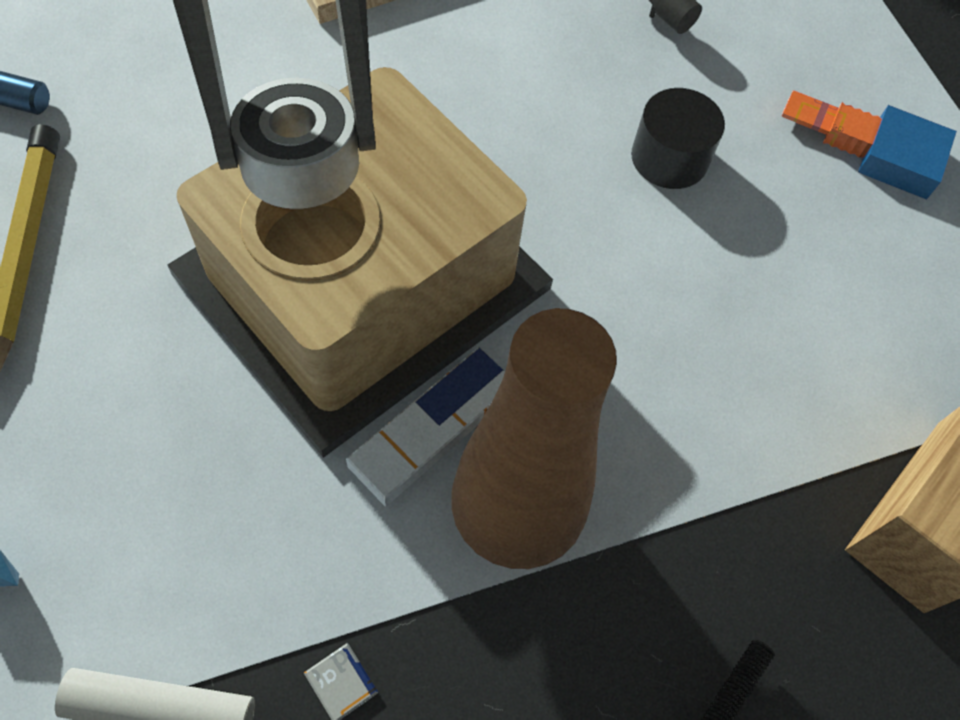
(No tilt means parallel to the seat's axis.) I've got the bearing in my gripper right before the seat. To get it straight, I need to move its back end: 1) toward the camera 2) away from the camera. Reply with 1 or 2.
1
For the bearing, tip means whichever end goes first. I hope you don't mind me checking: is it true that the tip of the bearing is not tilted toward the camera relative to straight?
No
